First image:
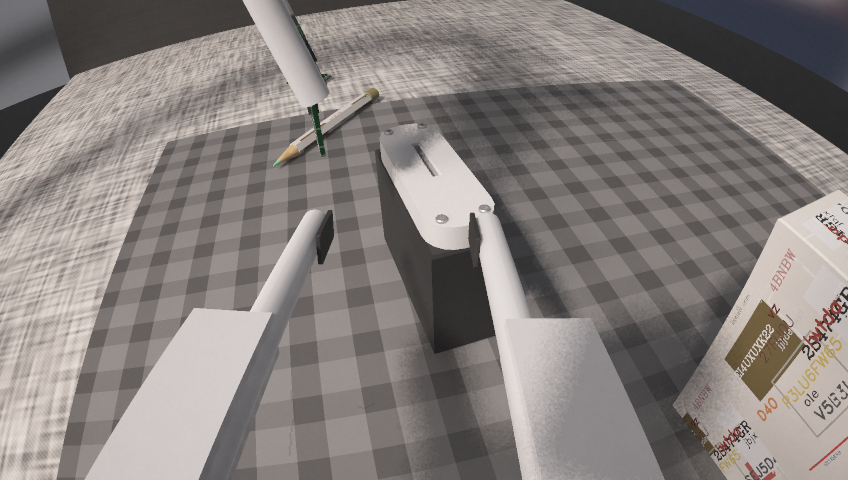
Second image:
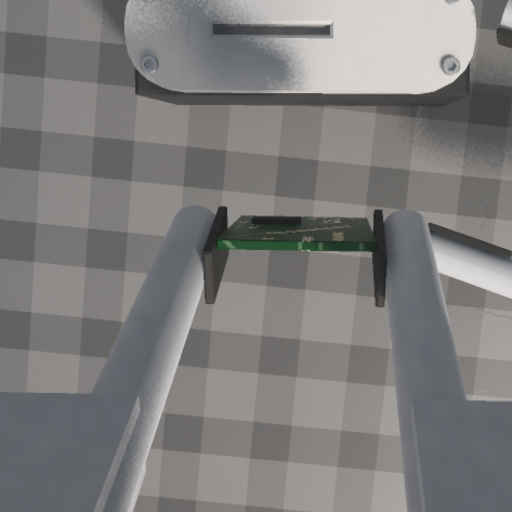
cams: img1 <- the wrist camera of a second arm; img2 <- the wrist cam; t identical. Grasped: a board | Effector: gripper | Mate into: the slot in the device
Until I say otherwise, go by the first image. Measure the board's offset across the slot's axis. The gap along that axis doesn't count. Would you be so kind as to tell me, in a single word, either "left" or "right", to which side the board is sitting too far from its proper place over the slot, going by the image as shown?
left
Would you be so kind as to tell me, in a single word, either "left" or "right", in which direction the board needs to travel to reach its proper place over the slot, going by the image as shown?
right
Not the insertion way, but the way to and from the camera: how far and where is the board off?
16 mm too close to the camera
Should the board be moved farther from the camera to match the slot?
Yes
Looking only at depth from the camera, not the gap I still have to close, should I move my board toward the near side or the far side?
Toward the far side.
